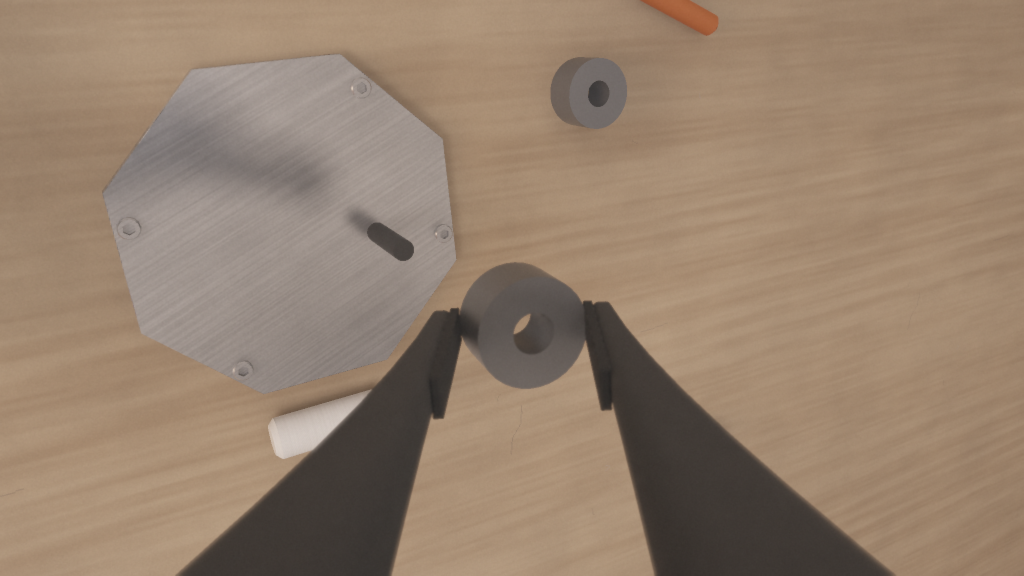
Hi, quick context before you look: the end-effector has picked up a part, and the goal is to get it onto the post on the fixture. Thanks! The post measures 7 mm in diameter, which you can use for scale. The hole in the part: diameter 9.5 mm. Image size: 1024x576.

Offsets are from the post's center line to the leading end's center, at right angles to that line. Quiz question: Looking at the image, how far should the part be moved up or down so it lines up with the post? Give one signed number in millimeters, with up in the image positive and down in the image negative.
-2.7 mm
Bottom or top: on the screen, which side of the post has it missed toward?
top
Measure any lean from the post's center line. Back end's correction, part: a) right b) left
a
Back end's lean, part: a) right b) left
b
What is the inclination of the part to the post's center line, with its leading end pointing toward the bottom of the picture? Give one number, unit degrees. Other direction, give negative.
2
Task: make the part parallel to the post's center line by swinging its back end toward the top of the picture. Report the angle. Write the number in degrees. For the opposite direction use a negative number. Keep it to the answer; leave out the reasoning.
-2
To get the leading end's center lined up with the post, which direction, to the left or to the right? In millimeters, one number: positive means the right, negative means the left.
0.6
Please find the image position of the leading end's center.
(511, 315)
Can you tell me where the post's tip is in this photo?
(403, 250)
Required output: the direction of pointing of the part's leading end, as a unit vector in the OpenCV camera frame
[-0.35, -0.26, 0.90]
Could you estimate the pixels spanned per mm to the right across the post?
3.0
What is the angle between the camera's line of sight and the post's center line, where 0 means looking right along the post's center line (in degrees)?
24
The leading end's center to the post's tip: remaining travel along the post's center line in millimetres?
75.6 mm
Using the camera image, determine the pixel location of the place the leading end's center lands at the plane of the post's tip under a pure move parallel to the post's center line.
(401, 242)
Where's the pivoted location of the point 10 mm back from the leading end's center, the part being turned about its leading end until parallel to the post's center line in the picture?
(532, 328)
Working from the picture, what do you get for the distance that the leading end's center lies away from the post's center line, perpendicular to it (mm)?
2.7
